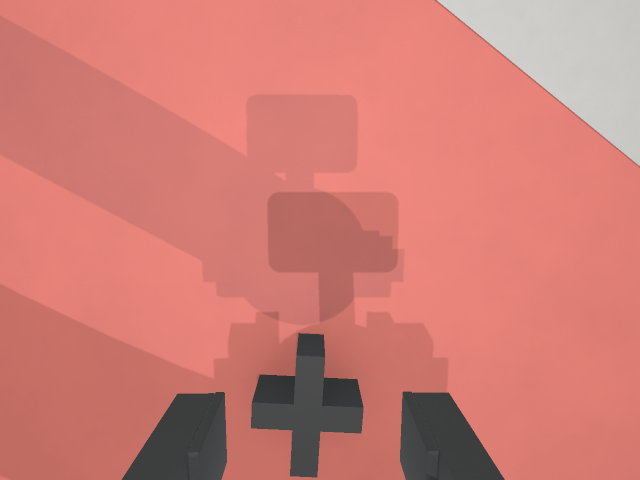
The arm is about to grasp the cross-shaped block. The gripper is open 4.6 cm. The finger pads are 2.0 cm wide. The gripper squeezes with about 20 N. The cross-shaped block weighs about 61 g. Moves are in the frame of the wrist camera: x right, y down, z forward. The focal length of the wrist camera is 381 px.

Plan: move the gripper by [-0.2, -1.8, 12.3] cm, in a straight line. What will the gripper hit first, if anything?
Nothing

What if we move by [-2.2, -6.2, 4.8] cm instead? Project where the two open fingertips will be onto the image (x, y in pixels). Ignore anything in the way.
[199, 205] and [317, 206]

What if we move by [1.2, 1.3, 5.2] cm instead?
[288, 396] and [403, 395]
